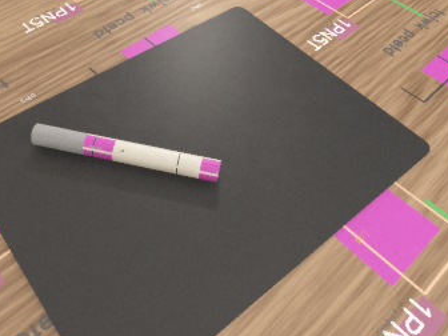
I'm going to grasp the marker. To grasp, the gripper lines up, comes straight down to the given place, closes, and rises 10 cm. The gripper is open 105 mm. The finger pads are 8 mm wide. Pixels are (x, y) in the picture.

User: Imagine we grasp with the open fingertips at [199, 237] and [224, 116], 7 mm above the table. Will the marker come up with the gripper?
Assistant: Yes
